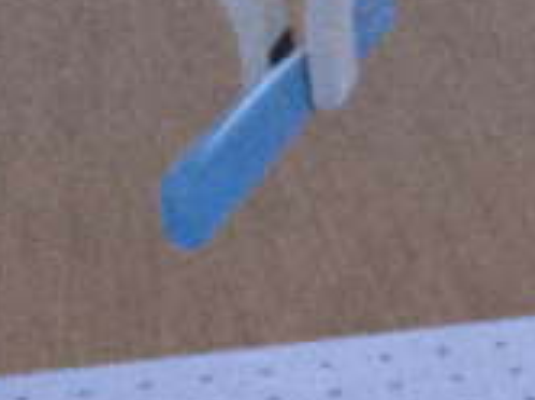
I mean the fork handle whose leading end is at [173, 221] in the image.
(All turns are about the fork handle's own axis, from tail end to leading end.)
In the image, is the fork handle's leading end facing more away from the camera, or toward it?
toward
